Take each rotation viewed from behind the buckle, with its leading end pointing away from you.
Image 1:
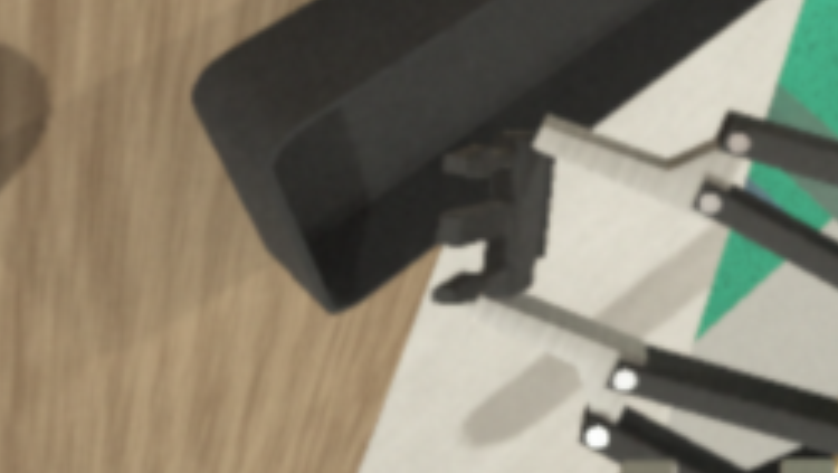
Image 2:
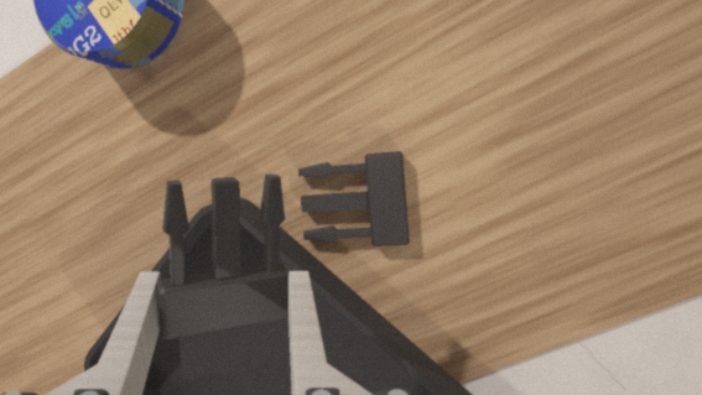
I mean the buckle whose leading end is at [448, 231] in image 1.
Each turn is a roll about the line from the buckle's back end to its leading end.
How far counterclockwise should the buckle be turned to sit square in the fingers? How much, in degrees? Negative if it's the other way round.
19
